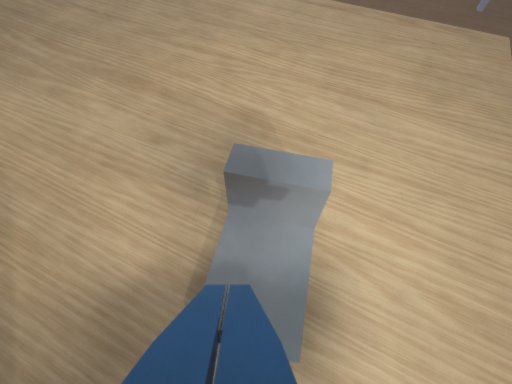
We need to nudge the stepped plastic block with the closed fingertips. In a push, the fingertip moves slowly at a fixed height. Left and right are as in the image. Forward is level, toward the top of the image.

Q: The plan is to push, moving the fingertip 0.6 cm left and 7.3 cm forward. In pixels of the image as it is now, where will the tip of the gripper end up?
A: [225, 160]

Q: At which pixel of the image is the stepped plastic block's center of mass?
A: [268, 226]

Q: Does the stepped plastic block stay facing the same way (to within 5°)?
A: No
